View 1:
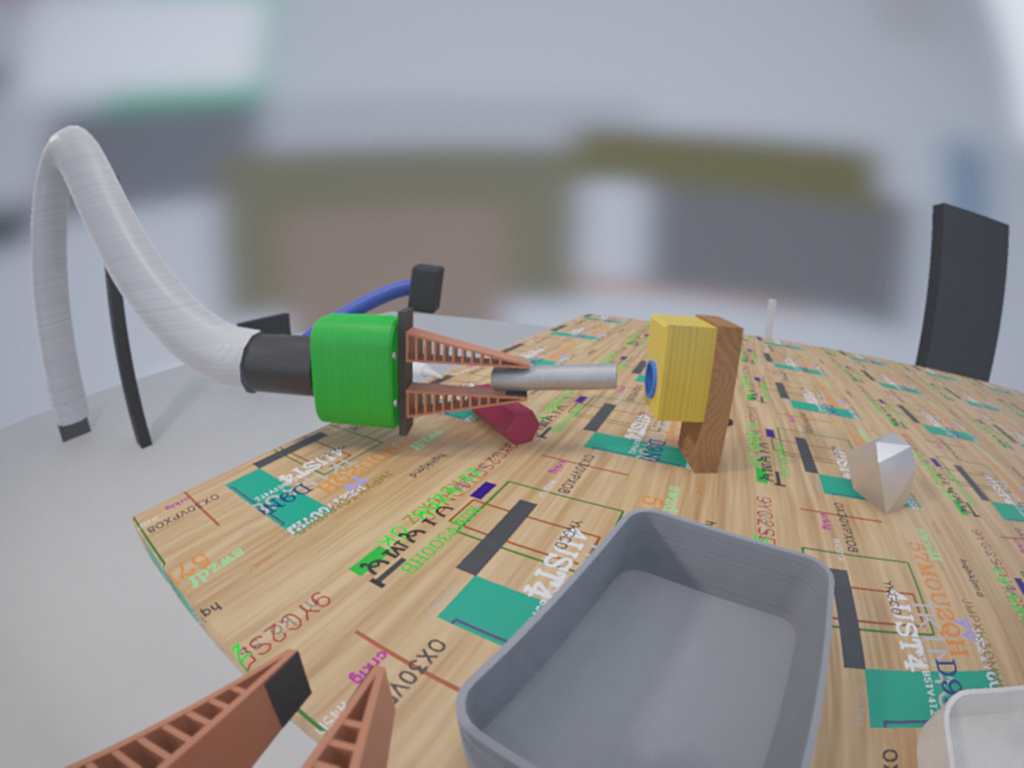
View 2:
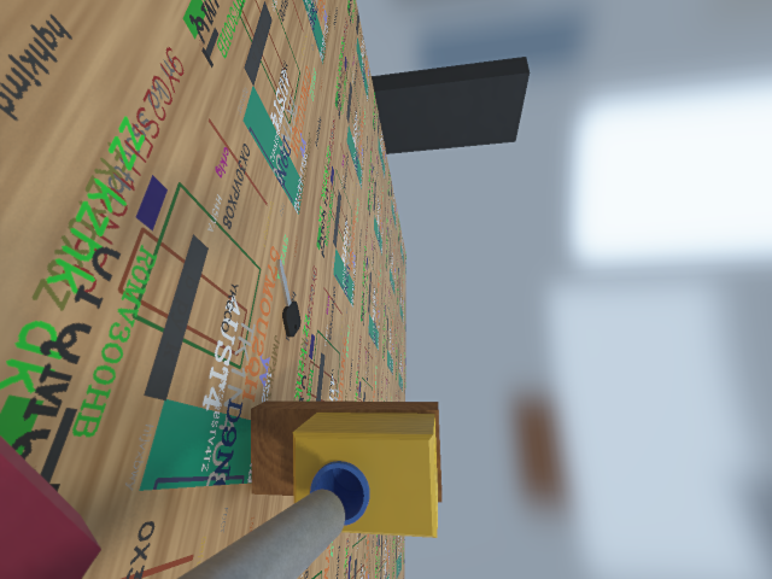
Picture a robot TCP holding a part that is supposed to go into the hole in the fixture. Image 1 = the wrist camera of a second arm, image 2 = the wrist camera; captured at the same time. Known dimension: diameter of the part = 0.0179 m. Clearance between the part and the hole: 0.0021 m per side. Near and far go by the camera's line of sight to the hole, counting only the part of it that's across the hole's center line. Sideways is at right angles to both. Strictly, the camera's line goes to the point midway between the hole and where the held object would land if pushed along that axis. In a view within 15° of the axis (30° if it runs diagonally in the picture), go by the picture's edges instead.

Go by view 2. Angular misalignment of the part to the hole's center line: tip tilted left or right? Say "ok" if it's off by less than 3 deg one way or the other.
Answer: right
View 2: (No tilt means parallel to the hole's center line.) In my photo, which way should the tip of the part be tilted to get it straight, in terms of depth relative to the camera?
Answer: Toward the camera
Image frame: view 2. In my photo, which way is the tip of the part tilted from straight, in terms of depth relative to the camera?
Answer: Away from the camera
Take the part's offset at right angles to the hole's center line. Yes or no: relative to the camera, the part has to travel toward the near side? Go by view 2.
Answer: No
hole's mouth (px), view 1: (648,379)
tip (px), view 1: (616,376)
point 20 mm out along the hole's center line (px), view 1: (620,378)
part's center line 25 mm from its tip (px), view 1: (580,377)
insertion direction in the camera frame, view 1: [1.00, 0.04, -0.08]
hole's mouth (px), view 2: (339,494)
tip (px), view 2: (322,515)
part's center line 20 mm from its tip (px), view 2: (296,537)
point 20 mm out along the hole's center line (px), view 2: (324,519)
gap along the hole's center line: 22.5 mm
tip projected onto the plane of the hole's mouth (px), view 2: (339,487)
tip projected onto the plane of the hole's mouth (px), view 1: (647,377)
